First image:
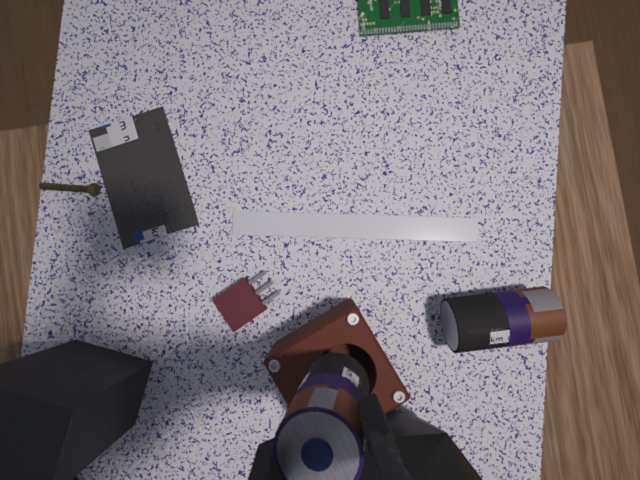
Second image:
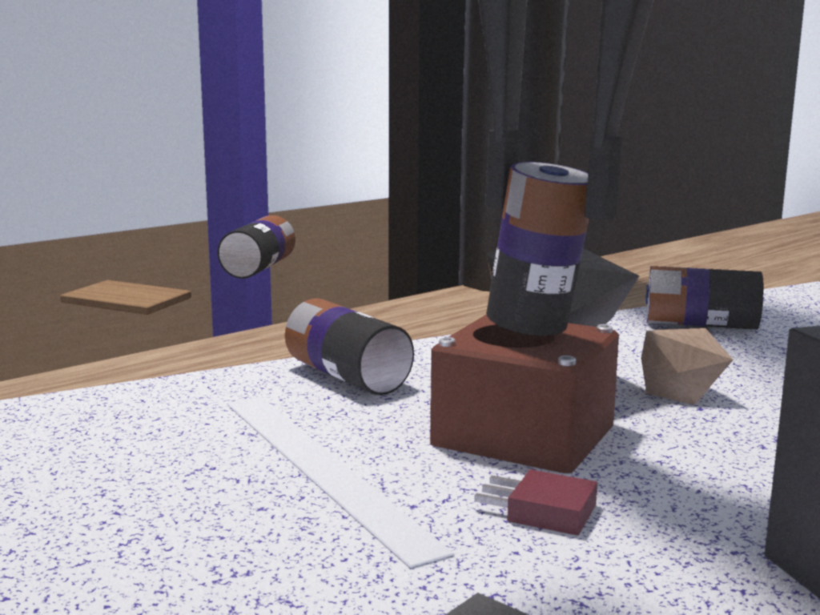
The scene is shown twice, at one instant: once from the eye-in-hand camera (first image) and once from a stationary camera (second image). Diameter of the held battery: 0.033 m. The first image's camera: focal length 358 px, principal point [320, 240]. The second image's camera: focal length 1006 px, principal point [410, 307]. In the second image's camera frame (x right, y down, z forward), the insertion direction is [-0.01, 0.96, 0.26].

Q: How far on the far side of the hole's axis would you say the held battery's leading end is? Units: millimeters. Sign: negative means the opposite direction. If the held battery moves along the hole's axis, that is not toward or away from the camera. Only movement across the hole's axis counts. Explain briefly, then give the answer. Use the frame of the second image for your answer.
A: The second image: tip at [526, 320], hole at [513, 335]
The first image: tip at [337, 383], hole at [345, 374]
Let g be the gap along the axis, d the offset away from the second image's camera, and s the offset to the right in the second image
s ≈ 4.8 mm
In the second image it looks 6.3 mm out along the axis: 0.96 g + 0.29 d = 6.3
In the first image it looks -5.2 mm across the axis (right is positive): 0.68 d - 0.74 s = -5.2
Solving: g = 7.3 mm, d = -2.4 mm
Answer: -2.4

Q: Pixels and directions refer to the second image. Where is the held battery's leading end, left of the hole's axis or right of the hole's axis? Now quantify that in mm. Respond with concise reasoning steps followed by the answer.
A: Tip at [526, 320], hole at [513, 335]
Gap along the axis ≈ 7.3 mm
Pushed straight in, it lands at [525, 337]
Its miss has a component of 12.0 px right
Scale that way ≈ 2.48 px/mm
Offset = 12.0 / 2.48 = 4.8 mm
Answer: right, 4.8 mm

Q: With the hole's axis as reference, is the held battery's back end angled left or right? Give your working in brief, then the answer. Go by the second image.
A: Tip at [526, 320]
50 mm back along its center line: [548, 200]
If it were straight, that would be at [531, 196]
The difference has a component of 17.4 px right
At about 2.6 px/mm, that's 17.4 / 2.6 = 6.7 mm
Its back end leans asin(6.7 / 50) = 8° that way, so its tip points left
Answer: right

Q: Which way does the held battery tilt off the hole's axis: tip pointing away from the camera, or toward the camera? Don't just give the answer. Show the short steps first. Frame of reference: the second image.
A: If it were straight, the held battery would be seen about 74° from end-on
It's seen about 70° from end-on
Its back end leans 74 - 70 = 4° toward the camera, so its tip points away from the camera
Answer: away
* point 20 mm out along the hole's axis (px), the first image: [347, 388]
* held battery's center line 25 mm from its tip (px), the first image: [330, 406]
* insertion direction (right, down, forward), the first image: [0.02, 0.05, 1.00]
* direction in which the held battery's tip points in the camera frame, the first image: [0.16, -0.01, 0.99]
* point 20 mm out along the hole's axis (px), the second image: [515, 287]
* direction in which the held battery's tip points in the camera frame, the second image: [-0.13, 0.93, 0.35]
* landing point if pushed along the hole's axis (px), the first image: [336, 379]
